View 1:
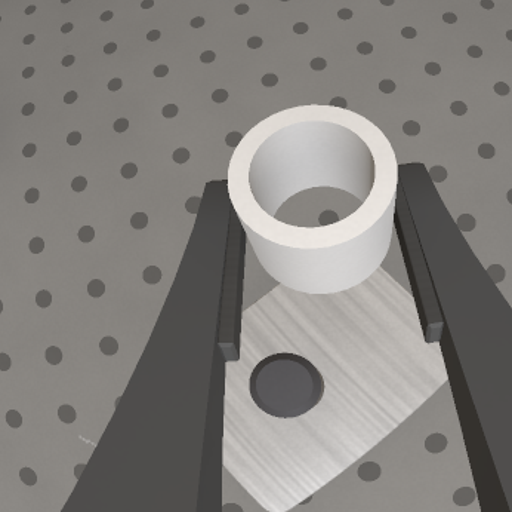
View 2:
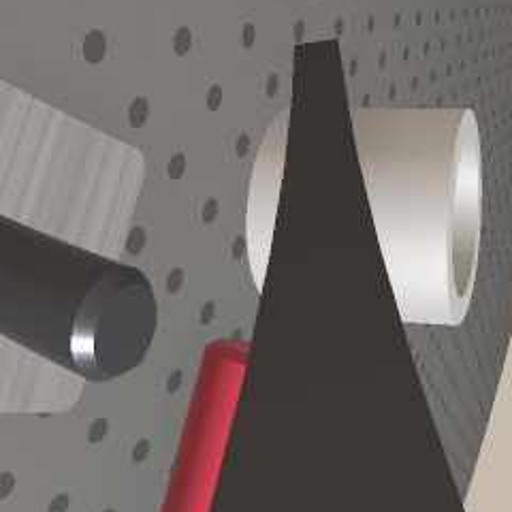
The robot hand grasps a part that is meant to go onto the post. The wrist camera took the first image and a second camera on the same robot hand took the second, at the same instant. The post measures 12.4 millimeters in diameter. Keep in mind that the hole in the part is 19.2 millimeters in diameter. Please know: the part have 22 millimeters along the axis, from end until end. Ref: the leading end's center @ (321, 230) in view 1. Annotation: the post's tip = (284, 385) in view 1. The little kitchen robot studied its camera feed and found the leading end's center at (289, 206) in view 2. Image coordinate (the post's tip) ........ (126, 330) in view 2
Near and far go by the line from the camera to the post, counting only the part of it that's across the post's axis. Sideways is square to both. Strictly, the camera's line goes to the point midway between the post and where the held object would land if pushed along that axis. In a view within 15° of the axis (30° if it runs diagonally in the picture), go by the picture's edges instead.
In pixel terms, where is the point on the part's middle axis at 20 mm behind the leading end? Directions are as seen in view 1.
(312, 177)
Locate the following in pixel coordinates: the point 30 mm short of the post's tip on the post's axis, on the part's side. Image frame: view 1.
(260, 382)
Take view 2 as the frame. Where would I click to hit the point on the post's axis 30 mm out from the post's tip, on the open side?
(438, 423)
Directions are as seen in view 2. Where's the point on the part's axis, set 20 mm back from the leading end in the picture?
(450, 216)
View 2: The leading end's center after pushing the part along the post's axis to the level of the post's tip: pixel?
(277, 204)
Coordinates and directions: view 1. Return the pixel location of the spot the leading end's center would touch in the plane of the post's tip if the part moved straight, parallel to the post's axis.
(321, 232)
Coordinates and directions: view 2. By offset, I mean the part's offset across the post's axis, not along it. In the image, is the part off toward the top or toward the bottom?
Top
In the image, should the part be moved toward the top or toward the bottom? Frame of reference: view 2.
Bottom
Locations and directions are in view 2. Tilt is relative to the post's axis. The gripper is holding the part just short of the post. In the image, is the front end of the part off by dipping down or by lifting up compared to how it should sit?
down
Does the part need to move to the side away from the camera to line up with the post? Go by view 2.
No
